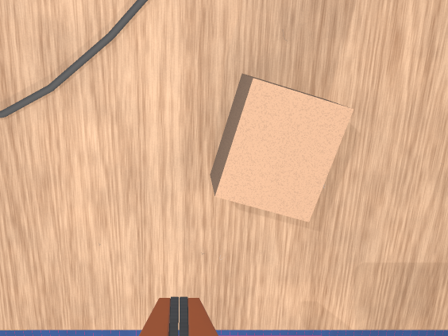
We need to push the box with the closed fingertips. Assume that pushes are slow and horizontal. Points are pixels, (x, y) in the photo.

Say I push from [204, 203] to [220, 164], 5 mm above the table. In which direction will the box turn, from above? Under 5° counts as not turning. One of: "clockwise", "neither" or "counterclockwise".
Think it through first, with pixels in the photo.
In the photo, it goes mostly up.
The center of mass is at [274, 145]. Projected to the push's height, it's at [268, 139].
The push's line passes left of the center of mass.
Pushing up, left of the center of mass, turns it clockwise.
Answer: clockwise
